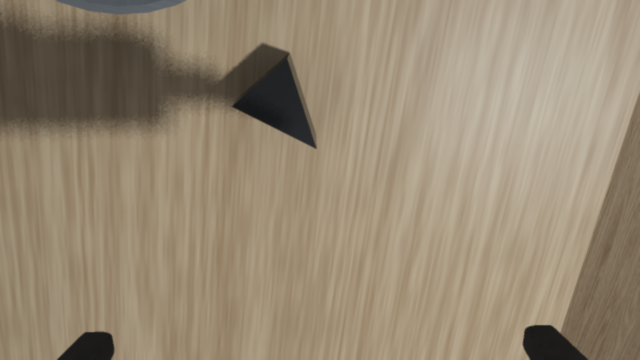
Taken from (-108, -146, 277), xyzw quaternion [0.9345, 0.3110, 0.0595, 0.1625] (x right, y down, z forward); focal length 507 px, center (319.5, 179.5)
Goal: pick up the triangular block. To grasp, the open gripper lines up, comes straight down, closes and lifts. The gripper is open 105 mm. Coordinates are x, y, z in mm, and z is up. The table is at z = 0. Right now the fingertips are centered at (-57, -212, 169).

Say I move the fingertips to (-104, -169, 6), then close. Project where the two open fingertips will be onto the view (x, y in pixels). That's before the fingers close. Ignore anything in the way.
(191, 38) and (395, 36)

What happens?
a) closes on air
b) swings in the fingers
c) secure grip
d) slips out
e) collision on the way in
a
